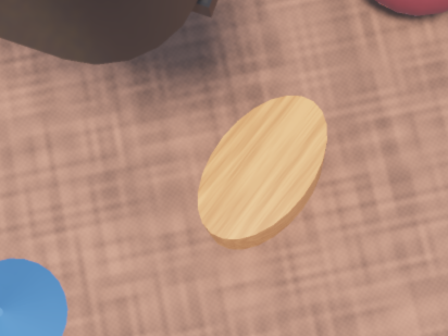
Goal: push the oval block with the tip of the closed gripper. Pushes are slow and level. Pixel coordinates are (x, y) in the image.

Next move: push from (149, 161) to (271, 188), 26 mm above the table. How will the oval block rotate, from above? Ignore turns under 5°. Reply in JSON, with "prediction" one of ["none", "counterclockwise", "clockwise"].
{"prediction": "counterclockwise"}
